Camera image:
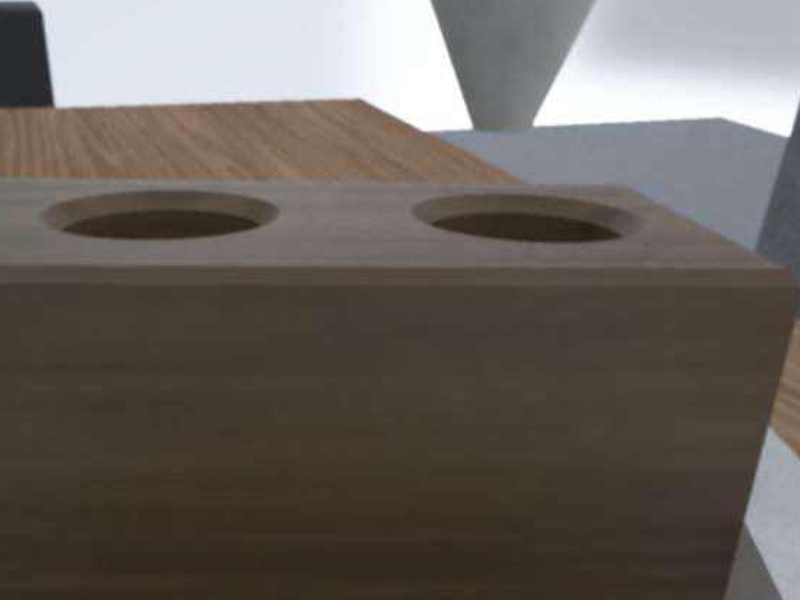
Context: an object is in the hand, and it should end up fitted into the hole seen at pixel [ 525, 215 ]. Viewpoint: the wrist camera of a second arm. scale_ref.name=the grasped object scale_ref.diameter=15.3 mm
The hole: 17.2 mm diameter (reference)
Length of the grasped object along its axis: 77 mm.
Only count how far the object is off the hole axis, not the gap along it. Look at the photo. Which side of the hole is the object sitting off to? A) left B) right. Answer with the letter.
A

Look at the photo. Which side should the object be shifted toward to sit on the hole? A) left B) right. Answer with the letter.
B

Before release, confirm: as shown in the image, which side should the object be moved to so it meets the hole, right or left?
Right

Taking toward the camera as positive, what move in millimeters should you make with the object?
-19 mm

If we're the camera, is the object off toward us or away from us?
toward us

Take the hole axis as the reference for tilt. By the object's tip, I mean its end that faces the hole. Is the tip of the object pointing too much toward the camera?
No

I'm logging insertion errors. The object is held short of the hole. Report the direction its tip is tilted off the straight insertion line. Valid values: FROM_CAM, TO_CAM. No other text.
FROM_CAM

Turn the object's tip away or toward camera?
toward
